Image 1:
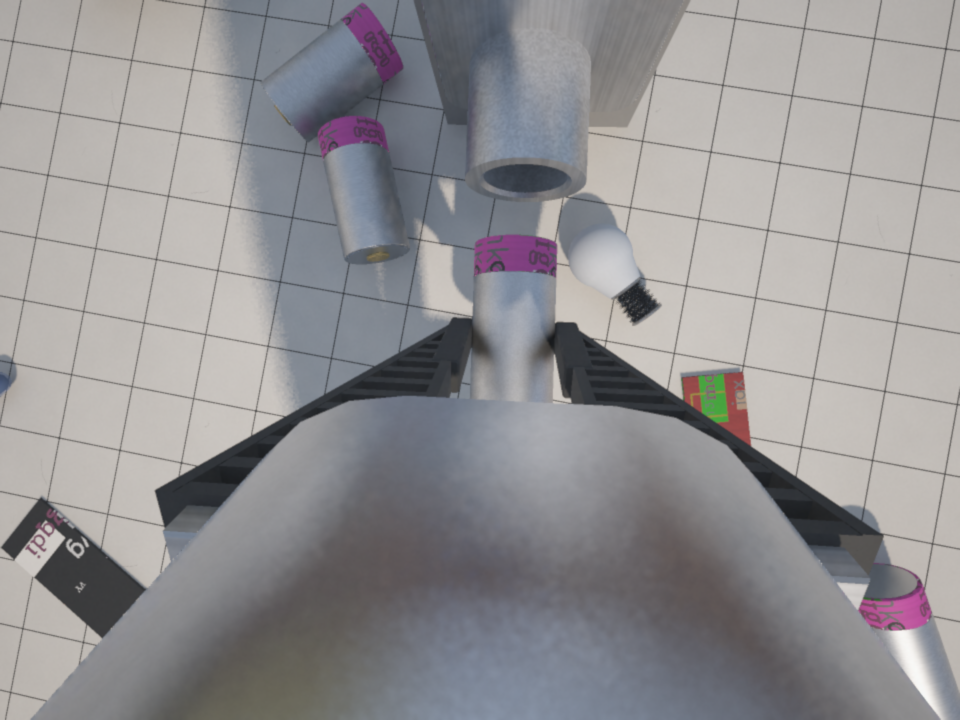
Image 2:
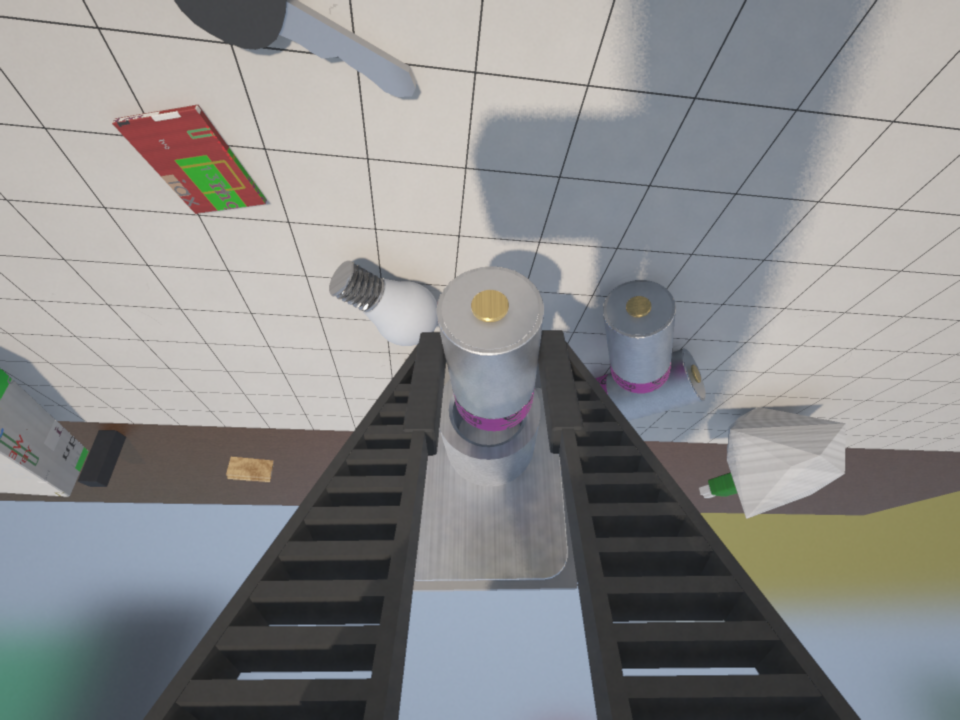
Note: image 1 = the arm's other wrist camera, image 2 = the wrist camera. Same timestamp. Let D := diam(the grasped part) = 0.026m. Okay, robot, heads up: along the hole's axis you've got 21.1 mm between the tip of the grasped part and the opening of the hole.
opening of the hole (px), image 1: x=525, y=182
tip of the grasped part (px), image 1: x=515, y=244
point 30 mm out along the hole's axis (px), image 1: x=521, y=275
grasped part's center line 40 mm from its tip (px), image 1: x=512, y=371
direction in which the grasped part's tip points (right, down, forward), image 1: [0.03, -1.00, 0.02]
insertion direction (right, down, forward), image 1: [0.04, -1.00, 0.02]
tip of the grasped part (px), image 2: x=493, y=394
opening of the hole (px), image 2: x=488, y=408
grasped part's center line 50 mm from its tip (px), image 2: x=490, y=307
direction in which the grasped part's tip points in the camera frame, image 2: [0.03, 0.50, 0.86]
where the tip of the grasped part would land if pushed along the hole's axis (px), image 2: x=494, y=418
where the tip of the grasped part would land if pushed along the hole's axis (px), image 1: x=518, y=177

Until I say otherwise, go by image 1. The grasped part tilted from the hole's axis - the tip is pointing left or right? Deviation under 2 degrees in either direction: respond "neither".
neither

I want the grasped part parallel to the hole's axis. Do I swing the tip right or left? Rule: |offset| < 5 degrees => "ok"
ok

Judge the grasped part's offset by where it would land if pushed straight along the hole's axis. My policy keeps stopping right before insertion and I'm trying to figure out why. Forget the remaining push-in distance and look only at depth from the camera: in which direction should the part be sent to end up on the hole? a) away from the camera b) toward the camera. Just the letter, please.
a

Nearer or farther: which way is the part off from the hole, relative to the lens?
Nearer

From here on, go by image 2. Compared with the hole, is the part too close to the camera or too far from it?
Too close

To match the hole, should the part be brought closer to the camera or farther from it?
Farther
